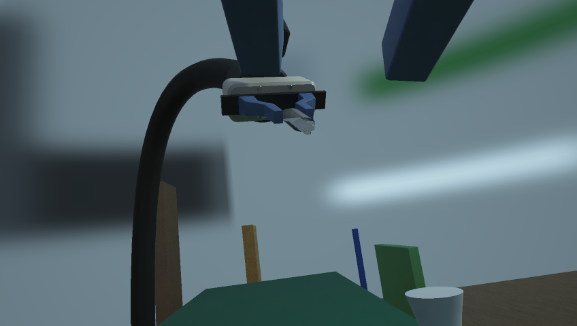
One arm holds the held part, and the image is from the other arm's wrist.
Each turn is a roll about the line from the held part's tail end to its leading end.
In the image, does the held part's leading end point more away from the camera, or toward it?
Toward
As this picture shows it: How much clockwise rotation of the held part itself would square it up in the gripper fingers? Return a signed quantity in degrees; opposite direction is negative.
0
